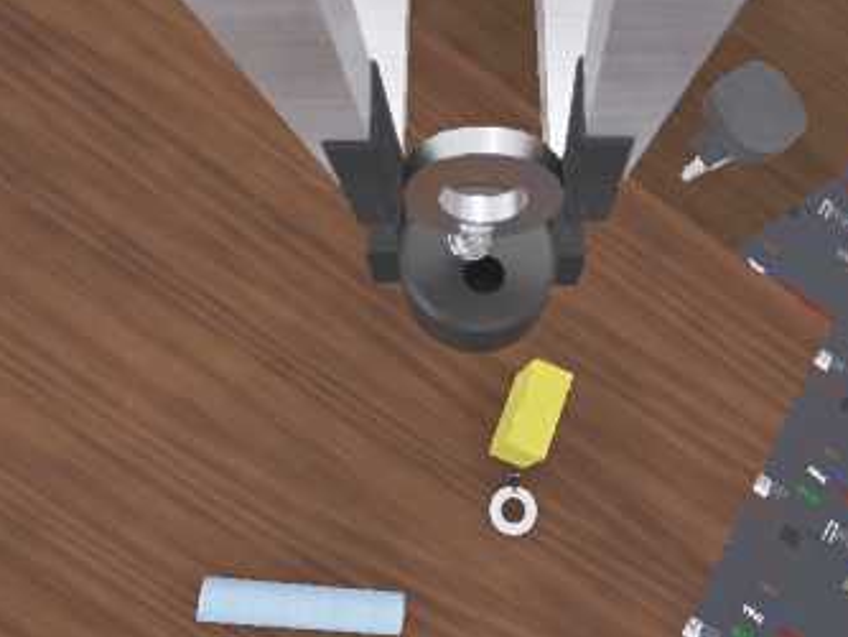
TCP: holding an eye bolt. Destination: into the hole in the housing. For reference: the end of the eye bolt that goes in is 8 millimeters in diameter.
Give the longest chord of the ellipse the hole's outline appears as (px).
42 px
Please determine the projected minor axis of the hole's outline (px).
39 px
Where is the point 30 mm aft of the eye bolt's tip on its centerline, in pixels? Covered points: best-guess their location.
(492, 150)
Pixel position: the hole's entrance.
(484, 274)
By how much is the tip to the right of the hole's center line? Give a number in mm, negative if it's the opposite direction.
-3.5
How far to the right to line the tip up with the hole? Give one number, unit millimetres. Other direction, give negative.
+3.5
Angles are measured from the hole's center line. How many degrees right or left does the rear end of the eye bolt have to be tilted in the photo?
4.8° left.
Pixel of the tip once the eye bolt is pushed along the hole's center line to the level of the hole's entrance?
(468, 252)
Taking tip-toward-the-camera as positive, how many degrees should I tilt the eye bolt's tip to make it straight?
-3.8 degrees
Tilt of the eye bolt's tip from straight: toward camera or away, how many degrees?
Toward, 3.8°
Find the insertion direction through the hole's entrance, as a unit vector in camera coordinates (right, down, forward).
[-0.06, 0.22, 0.97]
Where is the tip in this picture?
(469, 242)
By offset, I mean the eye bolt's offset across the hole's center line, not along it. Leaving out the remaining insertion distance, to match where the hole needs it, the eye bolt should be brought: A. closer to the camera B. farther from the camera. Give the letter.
A
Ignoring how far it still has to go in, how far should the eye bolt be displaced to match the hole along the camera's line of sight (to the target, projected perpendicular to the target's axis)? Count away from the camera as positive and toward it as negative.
-4.2 mm
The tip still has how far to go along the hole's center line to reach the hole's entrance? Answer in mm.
4.8 mm
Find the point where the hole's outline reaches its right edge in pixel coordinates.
(505, 276)
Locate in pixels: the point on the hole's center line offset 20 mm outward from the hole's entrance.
(490, 229)
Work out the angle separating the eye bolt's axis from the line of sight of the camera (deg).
28.6°
